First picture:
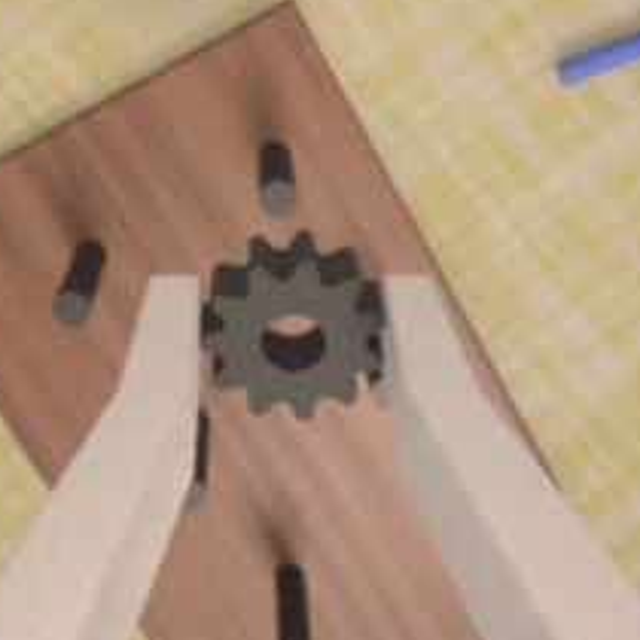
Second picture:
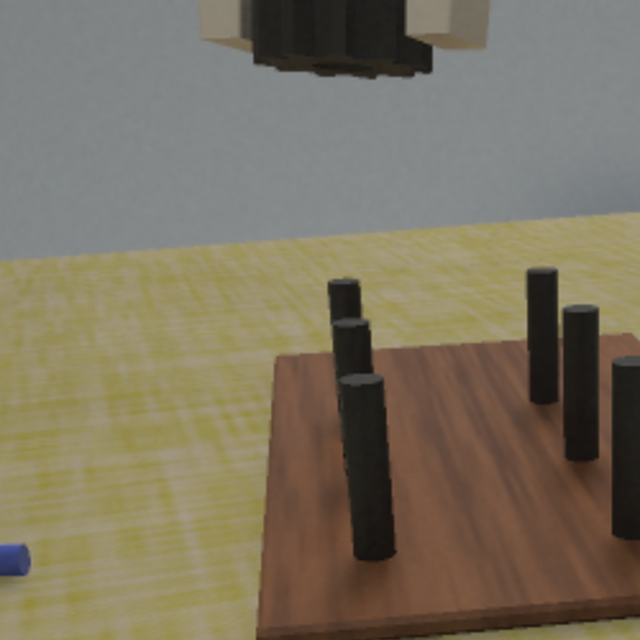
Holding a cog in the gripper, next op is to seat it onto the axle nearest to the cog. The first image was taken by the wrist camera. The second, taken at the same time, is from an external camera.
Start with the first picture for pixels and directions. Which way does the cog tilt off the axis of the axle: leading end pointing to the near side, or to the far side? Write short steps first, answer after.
Leading end at [291, 308]
10 mm back along its center line: [293, 348]
If it were straight, that would be at [294, 337]
The difference has a component of 11.4 px to the far side
At about 6.92 px/mm, that's 11.4 / 6.92 = 1.6 mm
Its back end leans asin(1.6 / 10) = 9° that way, so its leading end points to the near side
Answer: Near side
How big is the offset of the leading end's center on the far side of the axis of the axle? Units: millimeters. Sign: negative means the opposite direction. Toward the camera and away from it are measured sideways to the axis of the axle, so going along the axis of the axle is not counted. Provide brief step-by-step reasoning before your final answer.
The first picture: leading end at [291, 308], axle at [278, 199]
The second picture: leading end at [342, 67], axle at [361, 379]
Let g be the gap along the axis, d the offset away from the first picture's camera, and s the offset to the right in the first picture
s ≈ -0.1 mm
In the first picture it looks 15.5 mm out along the axis: 0.3 g + 0.95 d = 15.5
In the second picture it looks 44.0 mm out along the axis: 0.97 g + 0.23 d + 0.09 s = 44.0
Solving: g = 44.9 mm, d = 2.1 mm
Answer: 2.1
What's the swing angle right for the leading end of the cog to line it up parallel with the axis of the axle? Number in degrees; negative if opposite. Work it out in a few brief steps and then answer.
Leading end at [291, 308]
10 mm back along its center line: [293, 348]
If it were straight, that would be at [294, 337]
The difference has a component of 2.1 px left
At about 7.45 px/mm, that's 2.1 / 7.45 = 0.3 mm
Its back end leans asin(0.3 / 10) = 2° that way, so its leading end points right
Answer: -2
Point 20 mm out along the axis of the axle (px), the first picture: [283, 236]
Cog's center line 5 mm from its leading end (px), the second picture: [342, 29]
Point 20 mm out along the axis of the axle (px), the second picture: [350, 247]
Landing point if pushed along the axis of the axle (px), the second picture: [366, 375]
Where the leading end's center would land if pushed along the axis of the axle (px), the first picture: [279, 211]
